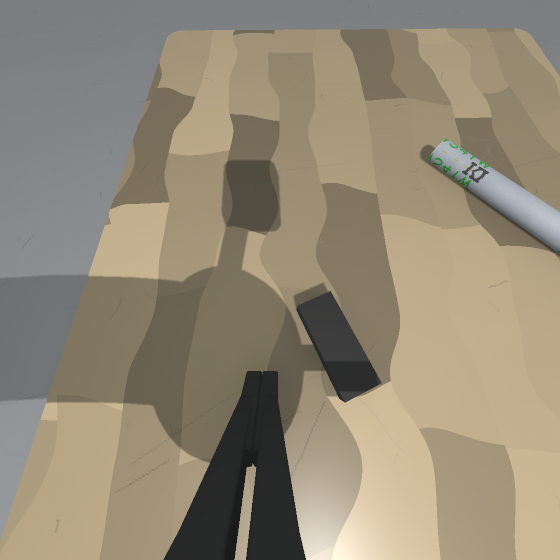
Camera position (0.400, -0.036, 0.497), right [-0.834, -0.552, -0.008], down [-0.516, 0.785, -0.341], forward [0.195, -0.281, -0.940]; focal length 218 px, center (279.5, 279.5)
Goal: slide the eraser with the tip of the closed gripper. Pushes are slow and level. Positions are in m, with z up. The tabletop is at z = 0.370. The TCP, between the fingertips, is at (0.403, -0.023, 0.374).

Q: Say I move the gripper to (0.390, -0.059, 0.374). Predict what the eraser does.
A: It slides, and turns clockwise by about 20° (seen from above).

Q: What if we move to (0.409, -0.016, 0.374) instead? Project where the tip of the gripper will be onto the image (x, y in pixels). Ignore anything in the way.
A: (246, 384)

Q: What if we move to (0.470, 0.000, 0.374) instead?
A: (139, 342)

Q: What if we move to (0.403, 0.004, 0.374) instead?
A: (230, 429)
